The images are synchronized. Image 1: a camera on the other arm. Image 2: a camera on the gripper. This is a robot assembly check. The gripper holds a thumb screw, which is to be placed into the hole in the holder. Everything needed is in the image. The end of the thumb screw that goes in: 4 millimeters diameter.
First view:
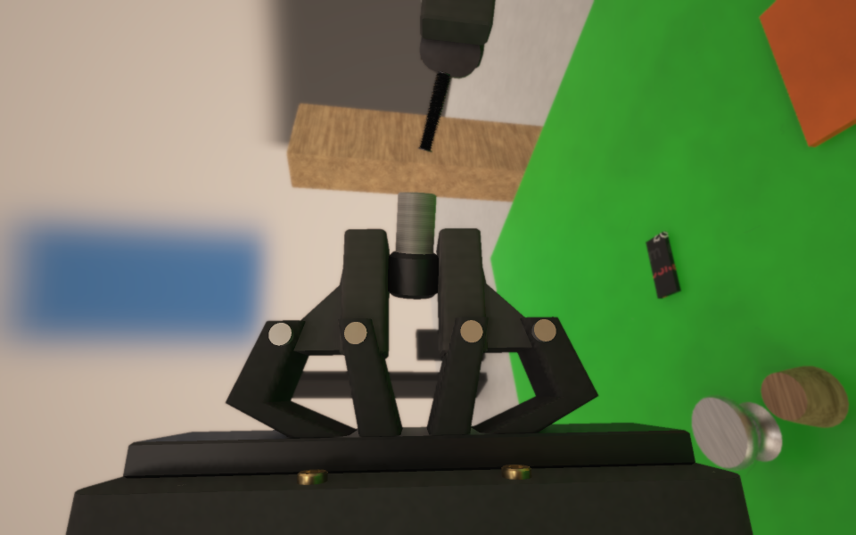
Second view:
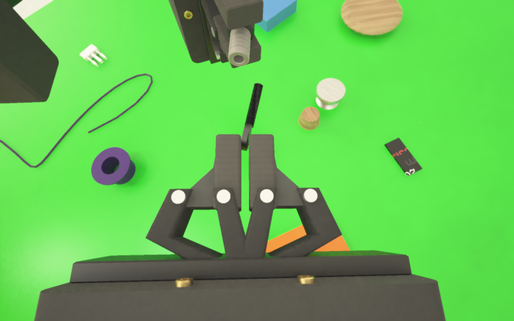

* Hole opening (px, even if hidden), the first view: (417, 193)
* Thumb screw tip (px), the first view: (424, 150)
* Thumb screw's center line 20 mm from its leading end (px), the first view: (446, 65)
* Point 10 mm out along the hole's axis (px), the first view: (419, 149)
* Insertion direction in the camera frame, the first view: [-0.05, 0.99, 0.12]
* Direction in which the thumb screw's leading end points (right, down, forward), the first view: [-0.26, 0.93, 0.28]
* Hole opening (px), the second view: (238, 59)
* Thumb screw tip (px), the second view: (258, 84)
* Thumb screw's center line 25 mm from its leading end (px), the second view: (245, 142)
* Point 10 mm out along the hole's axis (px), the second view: (237, 79)
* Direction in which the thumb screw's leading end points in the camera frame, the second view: [0.22, -0.97, 0.14]
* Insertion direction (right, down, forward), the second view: [0.04, -0.94, 0.34]
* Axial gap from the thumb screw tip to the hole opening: 11.3 mm
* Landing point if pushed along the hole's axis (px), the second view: (259, 63)
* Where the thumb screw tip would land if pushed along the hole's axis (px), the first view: (422, 195)

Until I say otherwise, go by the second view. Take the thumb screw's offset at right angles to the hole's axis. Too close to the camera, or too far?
Too far.

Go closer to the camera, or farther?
Closer.

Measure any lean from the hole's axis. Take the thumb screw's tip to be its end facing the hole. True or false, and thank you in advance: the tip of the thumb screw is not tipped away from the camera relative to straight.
True

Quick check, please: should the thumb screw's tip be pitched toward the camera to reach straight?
No

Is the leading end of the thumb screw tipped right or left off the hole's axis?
Right

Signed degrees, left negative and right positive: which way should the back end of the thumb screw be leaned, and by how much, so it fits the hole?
+10°

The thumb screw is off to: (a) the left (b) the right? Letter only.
b

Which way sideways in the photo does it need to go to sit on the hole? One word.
left
